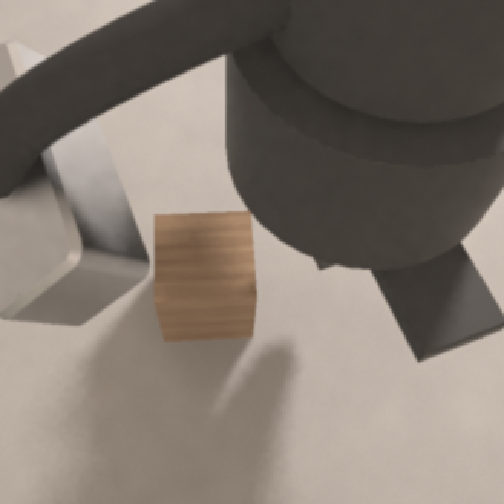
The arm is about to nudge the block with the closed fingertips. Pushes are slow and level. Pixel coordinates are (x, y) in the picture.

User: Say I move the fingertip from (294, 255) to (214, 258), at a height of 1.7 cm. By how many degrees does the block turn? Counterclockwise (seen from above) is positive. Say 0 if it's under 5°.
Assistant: 30
